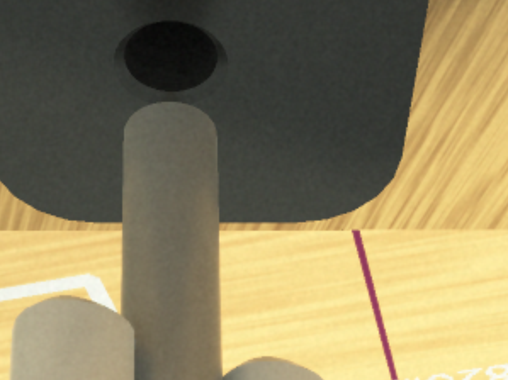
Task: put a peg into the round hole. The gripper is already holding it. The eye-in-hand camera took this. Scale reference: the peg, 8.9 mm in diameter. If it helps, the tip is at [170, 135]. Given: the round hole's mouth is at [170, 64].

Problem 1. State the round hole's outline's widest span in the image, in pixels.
94
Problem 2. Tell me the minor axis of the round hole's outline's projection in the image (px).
70
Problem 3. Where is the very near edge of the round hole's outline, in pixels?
[170, 28]
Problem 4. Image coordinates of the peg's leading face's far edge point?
[170, 167]
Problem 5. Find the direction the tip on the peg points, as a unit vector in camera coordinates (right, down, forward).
[-0.04, -0.87, 0.50]
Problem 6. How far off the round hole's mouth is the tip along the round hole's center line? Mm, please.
9.3 mm
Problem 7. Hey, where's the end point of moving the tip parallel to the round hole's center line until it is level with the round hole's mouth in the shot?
[170, 65]
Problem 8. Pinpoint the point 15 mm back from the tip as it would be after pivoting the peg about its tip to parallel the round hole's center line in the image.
[170, 258]
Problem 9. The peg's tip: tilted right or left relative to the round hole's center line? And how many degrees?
0°
